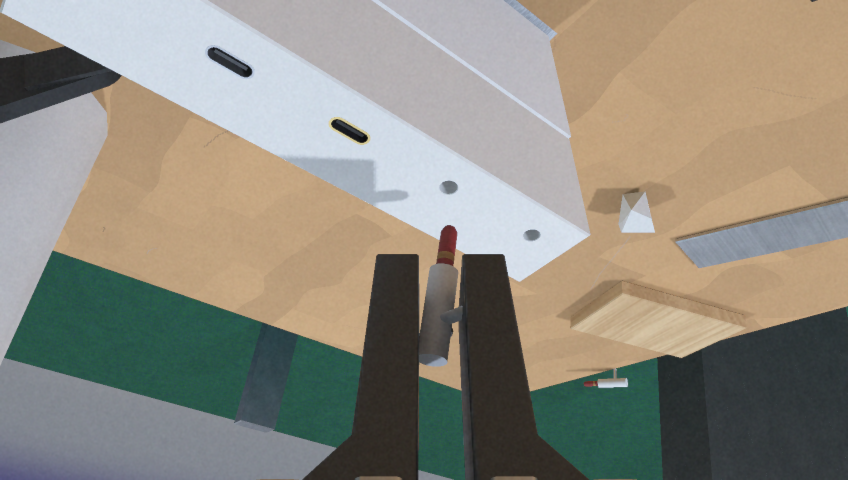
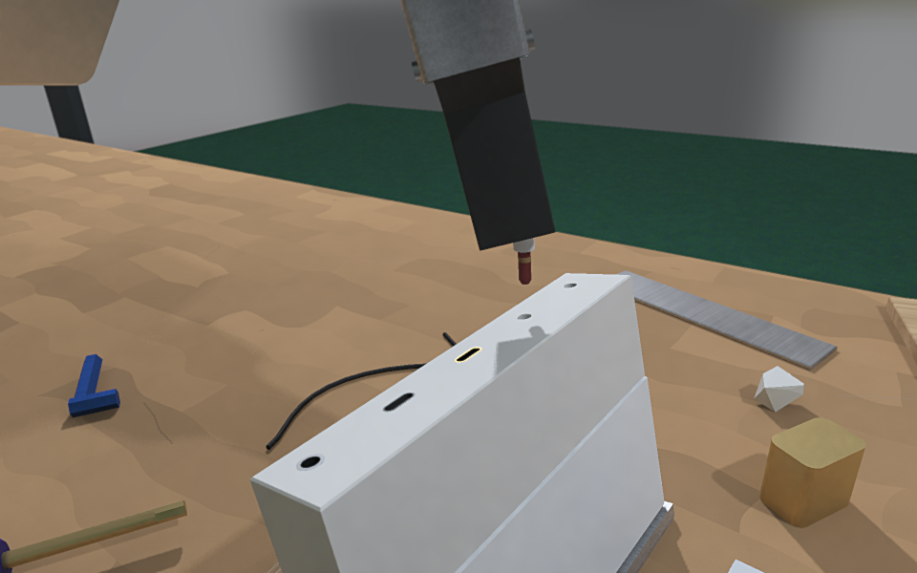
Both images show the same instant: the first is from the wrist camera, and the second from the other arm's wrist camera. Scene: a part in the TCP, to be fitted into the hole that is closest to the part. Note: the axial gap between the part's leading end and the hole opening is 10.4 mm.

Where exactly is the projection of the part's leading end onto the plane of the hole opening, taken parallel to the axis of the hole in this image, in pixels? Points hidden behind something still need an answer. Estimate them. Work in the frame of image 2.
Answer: x=531, y=315

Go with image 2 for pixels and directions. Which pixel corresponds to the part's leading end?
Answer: x=525, y=282

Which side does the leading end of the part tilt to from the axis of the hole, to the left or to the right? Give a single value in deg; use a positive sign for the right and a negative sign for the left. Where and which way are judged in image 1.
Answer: +8

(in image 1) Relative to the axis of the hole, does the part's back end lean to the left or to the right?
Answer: Left

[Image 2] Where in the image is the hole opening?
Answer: x=524, y=316

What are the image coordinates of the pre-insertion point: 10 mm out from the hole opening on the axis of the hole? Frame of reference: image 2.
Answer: x=518, y=285

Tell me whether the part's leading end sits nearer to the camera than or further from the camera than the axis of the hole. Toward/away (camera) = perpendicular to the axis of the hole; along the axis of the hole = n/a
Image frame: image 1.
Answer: Further

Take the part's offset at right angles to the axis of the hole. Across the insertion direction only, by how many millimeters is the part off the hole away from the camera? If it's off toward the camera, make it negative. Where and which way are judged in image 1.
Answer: +2.2 mm

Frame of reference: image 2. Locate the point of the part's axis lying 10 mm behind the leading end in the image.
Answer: x=524, y=251

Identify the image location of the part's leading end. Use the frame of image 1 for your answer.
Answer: x=449, y=228

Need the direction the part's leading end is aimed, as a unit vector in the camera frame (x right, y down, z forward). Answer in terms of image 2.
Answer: [0.08, 0.91, 0.42]

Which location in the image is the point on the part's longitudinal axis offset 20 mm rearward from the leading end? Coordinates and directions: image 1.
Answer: x=438, y=309

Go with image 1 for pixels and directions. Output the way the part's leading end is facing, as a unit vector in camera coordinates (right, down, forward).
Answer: [0.13, -0.84, 0.53]

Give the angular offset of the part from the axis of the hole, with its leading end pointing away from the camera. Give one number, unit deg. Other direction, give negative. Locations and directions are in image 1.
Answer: -7

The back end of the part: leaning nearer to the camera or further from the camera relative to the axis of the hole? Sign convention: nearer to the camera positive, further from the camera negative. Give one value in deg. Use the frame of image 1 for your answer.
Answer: -7

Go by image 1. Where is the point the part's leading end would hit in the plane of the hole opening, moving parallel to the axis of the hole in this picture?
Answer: x=448, y=194

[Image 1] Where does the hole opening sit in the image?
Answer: x=448, y=187
